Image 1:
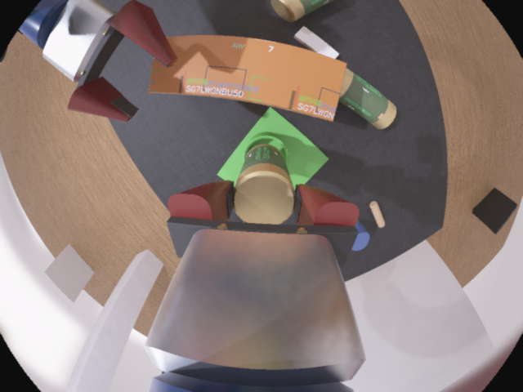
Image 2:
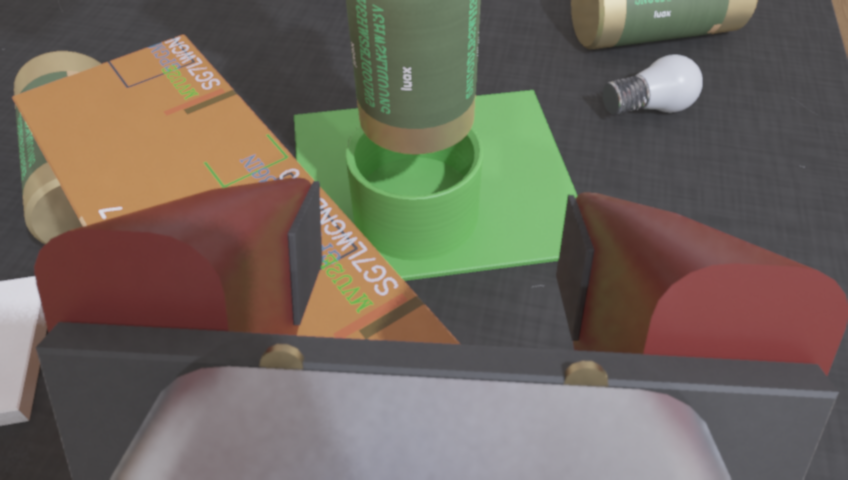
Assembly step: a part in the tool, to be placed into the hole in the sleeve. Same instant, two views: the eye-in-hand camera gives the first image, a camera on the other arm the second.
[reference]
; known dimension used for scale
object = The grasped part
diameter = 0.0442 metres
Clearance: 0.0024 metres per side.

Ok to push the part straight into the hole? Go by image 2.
Yes. It's lined up and straight, so push it straight in.
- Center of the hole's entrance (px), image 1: (266, 158)
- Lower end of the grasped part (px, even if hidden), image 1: (264, 162)
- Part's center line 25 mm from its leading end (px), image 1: (264, 170)
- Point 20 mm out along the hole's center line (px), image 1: (266, 163)
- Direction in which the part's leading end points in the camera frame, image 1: [0.02, -0.46, 0.89]
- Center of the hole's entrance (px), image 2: (414, 148)
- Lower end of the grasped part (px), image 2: (416, 119)
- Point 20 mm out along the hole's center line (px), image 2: (413, 109)
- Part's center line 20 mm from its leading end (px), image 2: (415, 76)
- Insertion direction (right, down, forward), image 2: [0.00, 0.65, 0.76]
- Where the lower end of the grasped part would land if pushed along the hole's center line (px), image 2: (417, 149)
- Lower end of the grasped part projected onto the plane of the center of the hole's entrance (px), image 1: (265, 158)
